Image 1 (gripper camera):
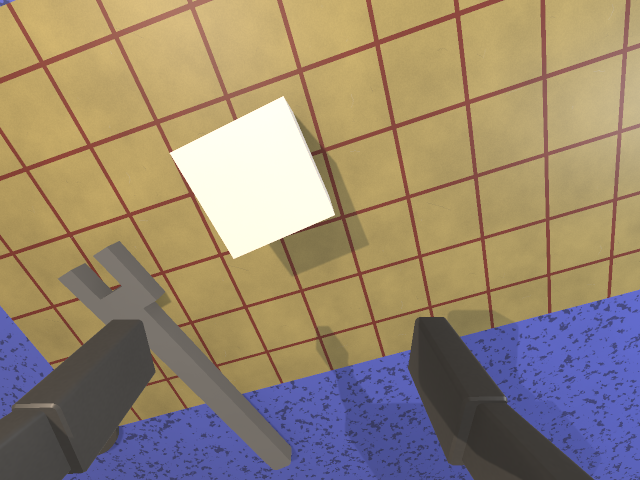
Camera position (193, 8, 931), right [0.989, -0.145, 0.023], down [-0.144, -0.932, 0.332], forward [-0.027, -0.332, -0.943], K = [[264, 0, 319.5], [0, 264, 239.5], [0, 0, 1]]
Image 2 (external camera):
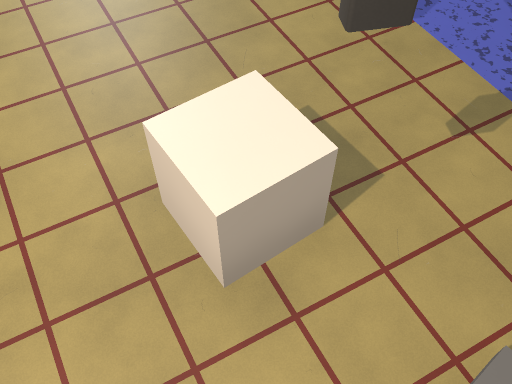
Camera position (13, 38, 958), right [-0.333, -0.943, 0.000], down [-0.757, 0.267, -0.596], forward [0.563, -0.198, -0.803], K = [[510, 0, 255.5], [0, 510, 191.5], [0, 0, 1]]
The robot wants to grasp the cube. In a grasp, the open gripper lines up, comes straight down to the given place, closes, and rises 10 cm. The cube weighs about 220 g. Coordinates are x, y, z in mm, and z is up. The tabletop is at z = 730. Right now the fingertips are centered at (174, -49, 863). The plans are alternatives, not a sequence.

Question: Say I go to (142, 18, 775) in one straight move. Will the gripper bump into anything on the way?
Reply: Yes

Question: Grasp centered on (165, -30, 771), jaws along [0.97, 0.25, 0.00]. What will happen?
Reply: It's held firmly, and lifts cleanly.

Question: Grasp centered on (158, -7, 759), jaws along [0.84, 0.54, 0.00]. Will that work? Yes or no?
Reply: Yes
